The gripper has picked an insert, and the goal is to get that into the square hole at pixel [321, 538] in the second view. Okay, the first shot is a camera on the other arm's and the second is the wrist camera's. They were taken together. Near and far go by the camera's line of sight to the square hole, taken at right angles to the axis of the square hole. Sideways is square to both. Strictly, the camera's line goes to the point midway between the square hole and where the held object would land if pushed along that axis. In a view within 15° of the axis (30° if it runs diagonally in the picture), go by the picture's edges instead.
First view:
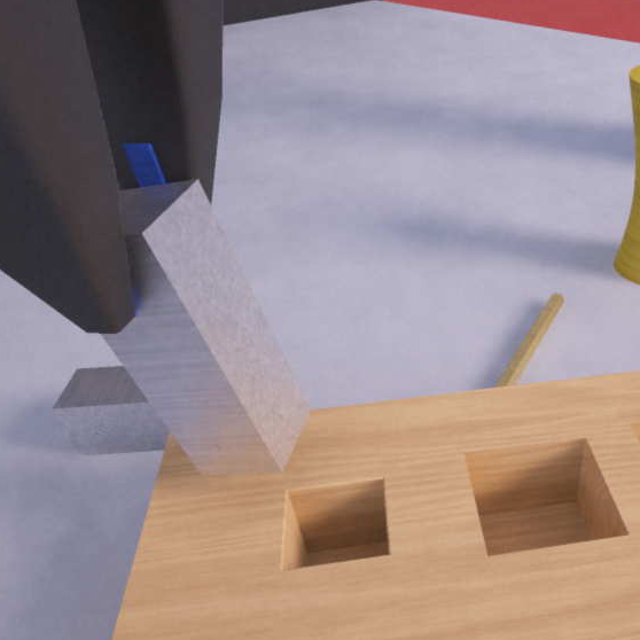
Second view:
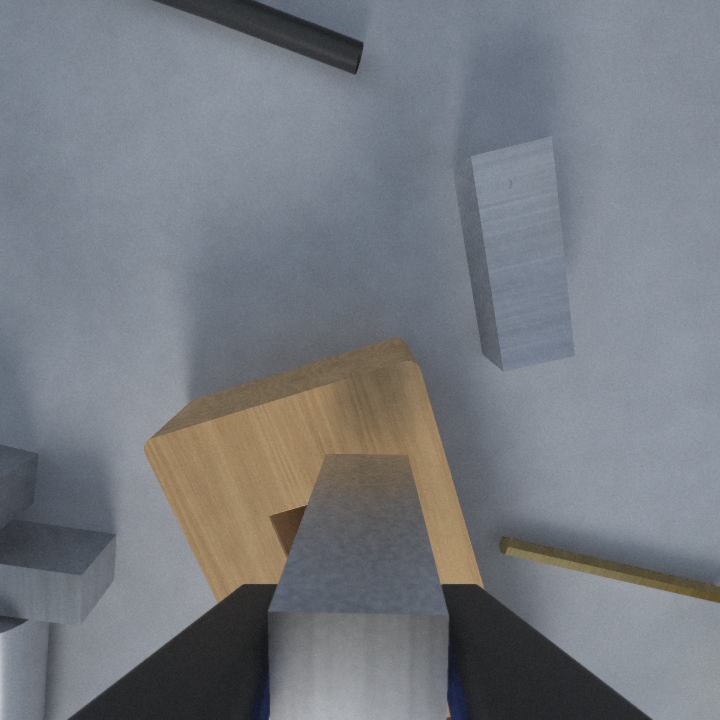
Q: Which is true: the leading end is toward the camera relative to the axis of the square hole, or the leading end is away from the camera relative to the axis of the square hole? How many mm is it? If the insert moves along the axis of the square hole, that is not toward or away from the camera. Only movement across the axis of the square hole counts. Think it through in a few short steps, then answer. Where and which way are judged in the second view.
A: The second view: leading end at [366, 493], square hole at [321, 538]
The first view: leading end at [258, 441], square hole at [335, 520]
Let g be the gap along the axis, d the offset away from the second view's camera, and s the offset to the right in the second view
s ≈ 10.4 mm
In the second view it looks -10.2 mm out along the axis: 0.61 g + 0.79 d - 0.06 s = -10.2
In the first view it looks 20.6 mm out along the axis: 0.66 g - 0.38 d + 0.65 s = 20.6
Solving: g = 9.7 mm, d = -19.6 mm
Answer: Toward, 19.6 mm
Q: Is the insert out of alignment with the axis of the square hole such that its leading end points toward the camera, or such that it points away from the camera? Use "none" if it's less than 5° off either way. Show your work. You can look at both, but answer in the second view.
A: If it were straight, the insert would be seen about 32° from end-on
It's seen about 23° from end-on
Its tail end leans 32 - 23 = 9° toward the camera, so its leading end points away from the camera
Answer: Away
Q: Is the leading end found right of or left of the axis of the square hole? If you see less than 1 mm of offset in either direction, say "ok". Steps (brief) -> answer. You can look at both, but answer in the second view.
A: Leading end at [366, 493], square hole at [321, 538]
Gap along the axis ≈ 9.6 mm
Pushed straight in, it lands at [365, 472]
Its miss has a component of 41.0 px right
Scale that way ≈ 3.93 px/mm
Offset = 41.0 / 3.93 = 10.4 mm
Answer: Right
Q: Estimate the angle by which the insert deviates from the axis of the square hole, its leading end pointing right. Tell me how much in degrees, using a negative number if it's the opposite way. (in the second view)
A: +3
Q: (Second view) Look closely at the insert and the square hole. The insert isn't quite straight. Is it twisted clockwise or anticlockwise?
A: clockwise
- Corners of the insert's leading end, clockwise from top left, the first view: [236, 413], [311, 410], [282, 473], [201, 475]
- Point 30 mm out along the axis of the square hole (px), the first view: [308, 411]
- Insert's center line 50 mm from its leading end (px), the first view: [129, 224]
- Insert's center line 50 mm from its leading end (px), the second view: [358, 679]
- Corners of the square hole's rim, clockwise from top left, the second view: [270, 516], [347, 494], [371, 560], [297, 580]
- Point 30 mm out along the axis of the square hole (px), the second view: [309, 642]
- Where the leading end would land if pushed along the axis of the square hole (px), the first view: [268, 472]
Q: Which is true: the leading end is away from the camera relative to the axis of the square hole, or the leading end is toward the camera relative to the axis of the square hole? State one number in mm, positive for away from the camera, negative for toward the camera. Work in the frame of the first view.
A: +19.6
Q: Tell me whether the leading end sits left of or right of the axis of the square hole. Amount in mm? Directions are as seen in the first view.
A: Left, 10.5 mm
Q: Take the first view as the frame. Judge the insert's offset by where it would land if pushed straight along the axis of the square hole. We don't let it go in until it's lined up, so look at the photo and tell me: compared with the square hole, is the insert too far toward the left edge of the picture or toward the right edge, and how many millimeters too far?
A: Toward the left edge, 10.5 mm
